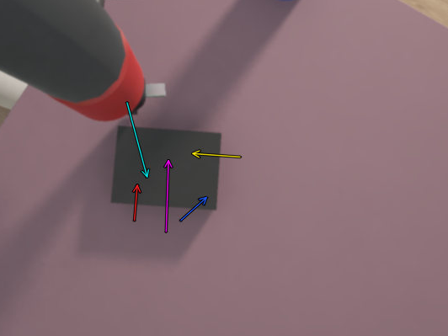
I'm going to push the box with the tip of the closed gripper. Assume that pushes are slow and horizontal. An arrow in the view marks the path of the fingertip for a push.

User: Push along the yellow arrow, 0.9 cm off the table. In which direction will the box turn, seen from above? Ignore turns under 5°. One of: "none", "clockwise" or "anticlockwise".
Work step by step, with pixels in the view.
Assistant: The push goes from [240, 157] to [192, 153].
In the view, it goes mostly left.
The center of mass is at [167, 167].
The push's line passes above the center of mass.
Pushing left, above the center of mass, turns it counterclockwise.
Answer: anticlockwise
